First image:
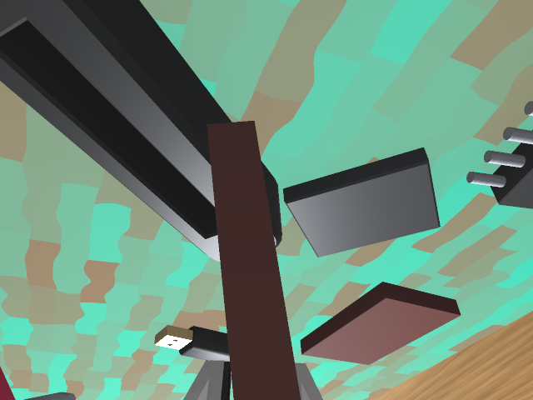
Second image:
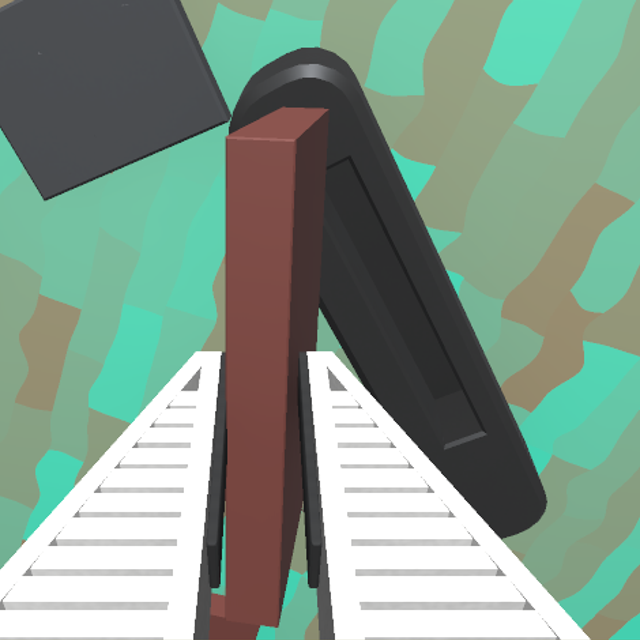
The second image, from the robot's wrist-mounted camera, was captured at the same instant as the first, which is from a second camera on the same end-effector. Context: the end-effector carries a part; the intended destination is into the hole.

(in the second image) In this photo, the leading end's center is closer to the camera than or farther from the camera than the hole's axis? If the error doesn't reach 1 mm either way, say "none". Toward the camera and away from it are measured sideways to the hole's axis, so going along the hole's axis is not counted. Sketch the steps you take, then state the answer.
The second image: leading end at (297, 301), hole at (402, 318)
The first image: leading end at (233, 220), hole at (138, 156)
Let g be the gap along the axis, d the offset away from the second image's camera, and s the offset to the right in the second image
s ≈ -17.4 mm
In the second image it looks -6.2 mm out along the axis: 0.5 g + 0.86 d + 0.12 s = -6.2
In the first image it looks 9.0 mm out along the axis: 0.73 g - 0.63 d + 0.29 s = 9.0
Solving: g = 10.1 mm, d = -10.6 mm
=> closer
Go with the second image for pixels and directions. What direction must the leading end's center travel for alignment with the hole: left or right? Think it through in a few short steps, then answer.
Leading end at (297, 301), hole at (402, 318)
Gap along the axis ≈ 10.1 mm
Pushed straight in, it lands at (299, 274)
Its miss has a component of 98.7 px left
Scale that way ≈ 5.66 px/mm
Offset = 98.7 / 5.66 = 17.4 mm
=> right
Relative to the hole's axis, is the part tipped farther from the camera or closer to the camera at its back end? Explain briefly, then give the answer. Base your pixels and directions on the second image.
Leading end at (297, 301)
30 mm back along its center line: (268, 379)
If it were straight, that would be at (291, 412)
The difference has a component of 31.4 px closer to the camera
At about 6.57 px/mm, that's 31.4 / 6.57 = 4.8 mm
Its back end leans asin(4.8 / 30) = 9° that way, so its leading end points farther from the camera
=> closer
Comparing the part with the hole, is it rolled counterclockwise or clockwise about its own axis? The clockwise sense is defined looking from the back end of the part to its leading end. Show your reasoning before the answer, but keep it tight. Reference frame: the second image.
Across its leading end, its midline runs from (276, 299) to (319, 302)
Matched to the hole, that would run from (279, 309) to (316, 292)
So it's rolled about 29° clockwise
=> clockwise
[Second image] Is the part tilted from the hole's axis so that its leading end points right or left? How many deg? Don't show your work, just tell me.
4° right
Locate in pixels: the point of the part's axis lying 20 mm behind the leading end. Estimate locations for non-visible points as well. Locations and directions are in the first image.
(245, 317)
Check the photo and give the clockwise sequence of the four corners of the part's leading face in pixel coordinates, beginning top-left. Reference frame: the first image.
(206, 123), (254, 119), (248, 274), (221, 277)
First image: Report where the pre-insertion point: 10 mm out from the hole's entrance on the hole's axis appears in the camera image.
(131, 195)
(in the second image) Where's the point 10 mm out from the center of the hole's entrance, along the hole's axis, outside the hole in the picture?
(408, 348)
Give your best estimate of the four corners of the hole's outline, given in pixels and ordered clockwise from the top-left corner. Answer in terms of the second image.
(305, 182), (348, 160), (483, 433), (445, 446)
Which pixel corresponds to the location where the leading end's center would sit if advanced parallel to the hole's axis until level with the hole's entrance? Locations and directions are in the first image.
(233, 182)
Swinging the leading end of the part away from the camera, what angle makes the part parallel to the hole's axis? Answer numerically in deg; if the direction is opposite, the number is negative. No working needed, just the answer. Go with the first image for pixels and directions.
8
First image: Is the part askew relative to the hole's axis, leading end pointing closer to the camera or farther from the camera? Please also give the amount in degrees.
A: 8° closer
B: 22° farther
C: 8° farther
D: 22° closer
A
